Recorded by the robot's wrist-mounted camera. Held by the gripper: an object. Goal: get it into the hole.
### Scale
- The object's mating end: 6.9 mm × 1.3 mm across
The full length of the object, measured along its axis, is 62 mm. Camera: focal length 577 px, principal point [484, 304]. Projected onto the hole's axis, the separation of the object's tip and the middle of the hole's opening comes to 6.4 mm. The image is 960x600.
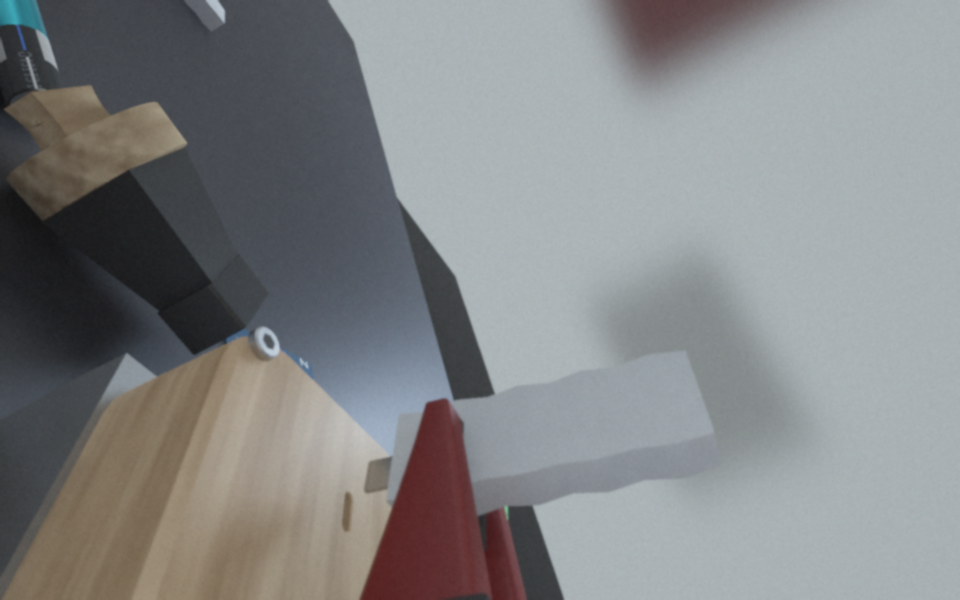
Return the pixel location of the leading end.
[367, 477]

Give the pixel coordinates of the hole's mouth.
[347, 511]

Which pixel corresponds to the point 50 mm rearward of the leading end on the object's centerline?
[629, 421]

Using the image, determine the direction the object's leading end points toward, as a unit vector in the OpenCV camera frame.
[-0.94, 0.26, 0.23]

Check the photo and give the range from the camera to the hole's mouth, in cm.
12.0 cm

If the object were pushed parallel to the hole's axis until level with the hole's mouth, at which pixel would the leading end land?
[339, 488]

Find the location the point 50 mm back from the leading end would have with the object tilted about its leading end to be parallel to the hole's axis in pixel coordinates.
[614, 380]

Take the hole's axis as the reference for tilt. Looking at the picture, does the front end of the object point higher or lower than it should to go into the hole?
higher

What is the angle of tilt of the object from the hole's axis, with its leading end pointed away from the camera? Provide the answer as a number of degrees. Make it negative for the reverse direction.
0

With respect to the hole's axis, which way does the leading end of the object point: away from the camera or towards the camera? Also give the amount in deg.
0°
